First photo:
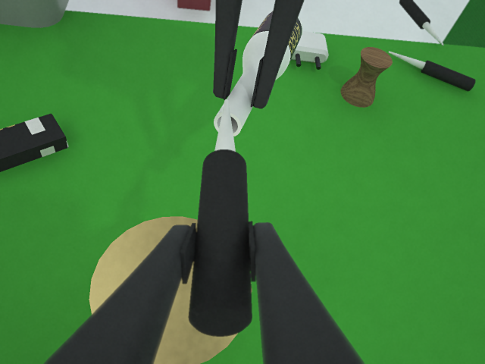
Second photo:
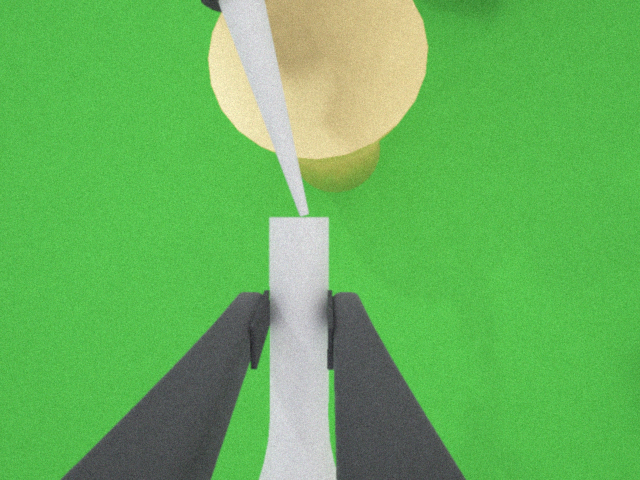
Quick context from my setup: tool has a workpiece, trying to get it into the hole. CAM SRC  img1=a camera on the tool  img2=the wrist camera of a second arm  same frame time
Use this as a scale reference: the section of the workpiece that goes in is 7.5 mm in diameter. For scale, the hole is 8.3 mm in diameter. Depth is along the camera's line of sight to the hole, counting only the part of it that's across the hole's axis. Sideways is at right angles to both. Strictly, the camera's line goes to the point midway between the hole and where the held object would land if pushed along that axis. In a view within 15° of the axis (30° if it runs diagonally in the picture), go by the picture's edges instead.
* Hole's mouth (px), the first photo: (227, 124)
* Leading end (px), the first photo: (226, 101)
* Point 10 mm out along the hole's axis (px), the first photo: (219, 138)
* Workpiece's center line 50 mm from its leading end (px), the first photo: (223, 193)
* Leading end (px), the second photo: (304, 215)
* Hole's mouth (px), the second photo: (299, 217)
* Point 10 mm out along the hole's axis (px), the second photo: (299, 163)
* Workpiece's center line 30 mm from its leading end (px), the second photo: (253, 40)
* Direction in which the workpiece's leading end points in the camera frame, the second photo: [0.28, 0.96, 0.05]
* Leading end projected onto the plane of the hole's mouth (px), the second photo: (304, 217)
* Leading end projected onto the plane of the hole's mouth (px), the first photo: (226, 100)
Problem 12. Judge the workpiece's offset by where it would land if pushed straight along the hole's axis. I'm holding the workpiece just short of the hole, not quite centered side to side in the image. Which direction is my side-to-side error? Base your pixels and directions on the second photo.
Rightward.
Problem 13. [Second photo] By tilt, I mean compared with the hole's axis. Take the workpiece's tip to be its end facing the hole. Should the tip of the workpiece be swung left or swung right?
It should be swung left.
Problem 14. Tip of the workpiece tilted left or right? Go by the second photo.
Right
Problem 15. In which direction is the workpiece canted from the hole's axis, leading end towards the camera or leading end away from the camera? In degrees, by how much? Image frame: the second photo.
0°
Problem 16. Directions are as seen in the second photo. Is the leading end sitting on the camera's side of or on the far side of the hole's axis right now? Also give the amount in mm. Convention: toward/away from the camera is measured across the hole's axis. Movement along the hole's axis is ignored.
Camera's side, 10.3 mm
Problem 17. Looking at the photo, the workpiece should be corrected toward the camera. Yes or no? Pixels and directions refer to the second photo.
No
